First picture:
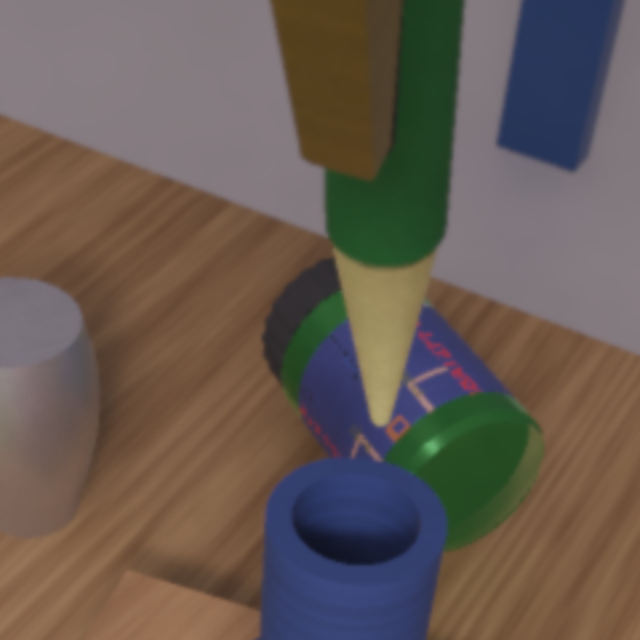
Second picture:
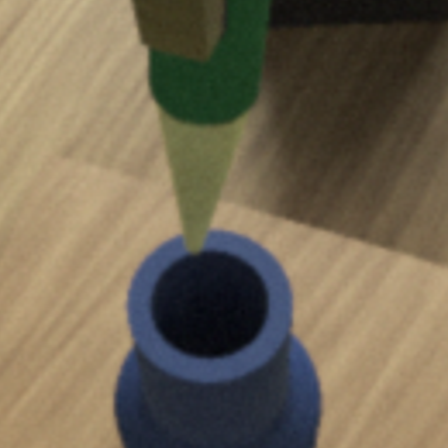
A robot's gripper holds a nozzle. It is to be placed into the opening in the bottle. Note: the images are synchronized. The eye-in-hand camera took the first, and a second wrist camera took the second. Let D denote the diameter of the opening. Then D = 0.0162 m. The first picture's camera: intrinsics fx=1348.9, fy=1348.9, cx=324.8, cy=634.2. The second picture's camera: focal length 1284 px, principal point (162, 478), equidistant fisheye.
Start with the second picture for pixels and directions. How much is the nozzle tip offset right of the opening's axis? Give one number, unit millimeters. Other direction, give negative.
-1.3
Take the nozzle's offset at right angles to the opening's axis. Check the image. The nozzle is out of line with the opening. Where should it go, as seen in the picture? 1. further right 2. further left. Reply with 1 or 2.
1
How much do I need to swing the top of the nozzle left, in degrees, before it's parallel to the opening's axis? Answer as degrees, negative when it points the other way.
+6
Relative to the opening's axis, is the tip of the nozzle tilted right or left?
Left
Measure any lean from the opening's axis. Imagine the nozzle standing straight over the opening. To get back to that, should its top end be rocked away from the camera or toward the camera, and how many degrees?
Toward the camera, 10 degrees.
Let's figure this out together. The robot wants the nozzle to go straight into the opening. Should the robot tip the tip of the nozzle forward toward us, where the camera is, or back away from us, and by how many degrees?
Back away from us, 10 degrees.
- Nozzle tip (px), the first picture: (380, 418)
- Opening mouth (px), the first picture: (356, 518)
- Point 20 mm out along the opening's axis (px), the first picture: (371, 392)
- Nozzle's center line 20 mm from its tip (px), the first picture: (384, 292)
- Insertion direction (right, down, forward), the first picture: [-0.07, 0.65, 0.76]
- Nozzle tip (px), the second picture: (194, 245)
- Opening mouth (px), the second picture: (209, 303)
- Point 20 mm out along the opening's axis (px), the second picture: (204, 238)
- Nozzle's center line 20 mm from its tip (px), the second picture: (200, 140)
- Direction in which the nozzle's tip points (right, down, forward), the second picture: [-0.02, 0.44, 0.90]
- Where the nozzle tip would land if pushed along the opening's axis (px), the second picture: (199, 300)
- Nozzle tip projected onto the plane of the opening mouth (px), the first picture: (367, 522)
